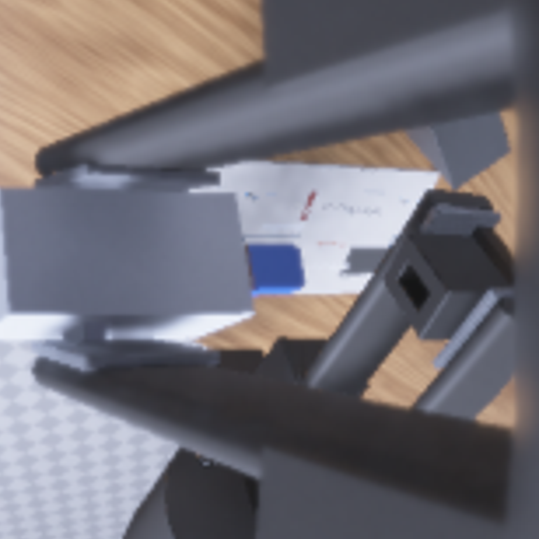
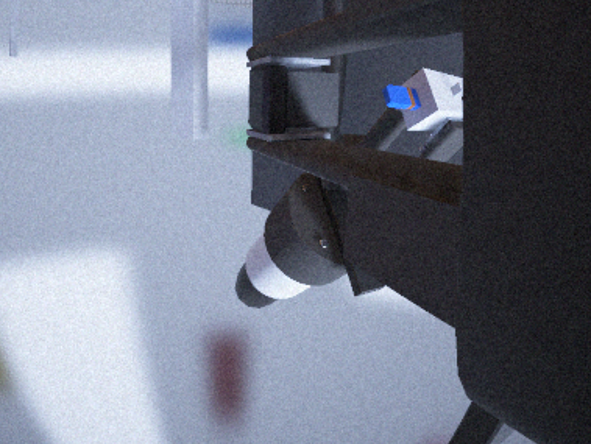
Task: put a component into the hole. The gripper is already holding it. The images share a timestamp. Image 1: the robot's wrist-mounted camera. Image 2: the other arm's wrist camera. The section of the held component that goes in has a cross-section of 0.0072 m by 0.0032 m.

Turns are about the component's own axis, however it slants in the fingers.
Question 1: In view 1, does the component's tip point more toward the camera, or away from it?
Away
